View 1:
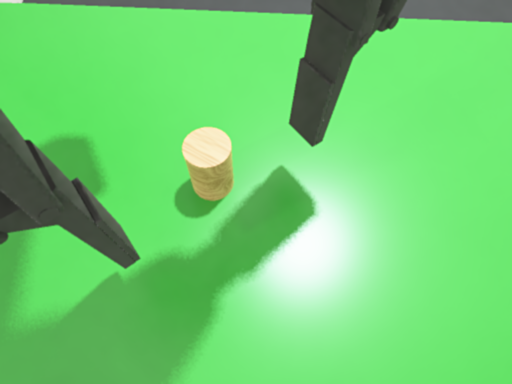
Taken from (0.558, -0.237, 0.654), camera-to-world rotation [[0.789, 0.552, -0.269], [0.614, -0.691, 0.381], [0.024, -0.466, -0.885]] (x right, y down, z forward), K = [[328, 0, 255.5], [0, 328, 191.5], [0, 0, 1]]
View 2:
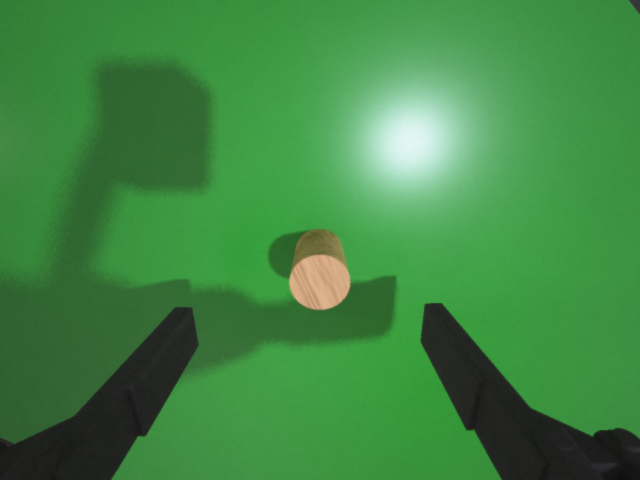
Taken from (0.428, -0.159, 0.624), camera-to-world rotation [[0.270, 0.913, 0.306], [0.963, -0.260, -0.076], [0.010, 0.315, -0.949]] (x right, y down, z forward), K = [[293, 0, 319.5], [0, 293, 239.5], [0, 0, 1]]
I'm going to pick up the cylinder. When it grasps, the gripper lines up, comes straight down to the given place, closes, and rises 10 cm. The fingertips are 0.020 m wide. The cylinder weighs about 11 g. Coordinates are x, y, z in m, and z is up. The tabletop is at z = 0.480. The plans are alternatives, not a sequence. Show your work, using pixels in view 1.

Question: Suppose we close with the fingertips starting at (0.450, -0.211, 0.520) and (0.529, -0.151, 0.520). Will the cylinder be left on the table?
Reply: Open fingertips: (104, 159) and (310, 164)
Their height above the table: 0.040 m
Way in: clear.
Between the pads: nothing. They close 0.004 m short of it.
Answer: Yes.

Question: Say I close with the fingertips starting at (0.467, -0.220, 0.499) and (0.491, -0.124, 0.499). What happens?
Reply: Open fingertips: (128, 212) and (276, 121)
Their height above the table: 0.019 m
Way in: clear.
The fingers overlap it by 0.018 m from their tips.
Width at the pads: 0.024 m
Once gripped, the pads press on it head-on.
Weight: about 11 g
Center of mass: (210, 166), 0.002 m horizontally from the middle of where it's gripped
The pads can hold that.
Answer: It's held firmly, and lifts cleanly.

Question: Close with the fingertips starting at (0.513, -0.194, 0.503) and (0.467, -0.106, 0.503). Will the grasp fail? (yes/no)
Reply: Open fingertips: (230, 223) and (264, 81)
Their height above the table: 0.023 m
Way in: clear.
The fingers overlap it by 0.014 m from their tips.
They only catch its edge, so the first finger pushes it aside.
Answer: yes

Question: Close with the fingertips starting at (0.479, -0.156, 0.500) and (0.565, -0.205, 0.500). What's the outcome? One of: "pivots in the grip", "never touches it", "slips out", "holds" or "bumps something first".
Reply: Open fingertips: (227, 143) and (304, 311)
Their height above the table: 0.020 m
Way in: a finger hits the cylinder at (208, 129).
Answer: bumps something first

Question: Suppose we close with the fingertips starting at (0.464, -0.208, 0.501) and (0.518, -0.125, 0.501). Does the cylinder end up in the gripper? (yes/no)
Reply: Open fingertips: (141, 189) and (314, 143)
Their height above the table: 0.021 m
Way in: clear.
The fingers overlap it by 0.016 m from their tips.
Width at the pads: 0.024 m
Once gripped, the pads press on it head-on.
Weight: about 11 g
Center of mass: (210, 166), 0.005 m horizontally from the middle of where it's gripped
The pads can hold that.
Answer: yes

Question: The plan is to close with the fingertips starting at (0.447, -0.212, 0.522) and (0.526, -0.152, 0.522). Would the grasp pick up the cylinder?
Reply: Open fingertips: (97, 157) and (304, 161)
Their height above the table: 0.042 m
Way in: clear.
Between the pads: nothing. They close 0.005 m short of it.
Answer: No
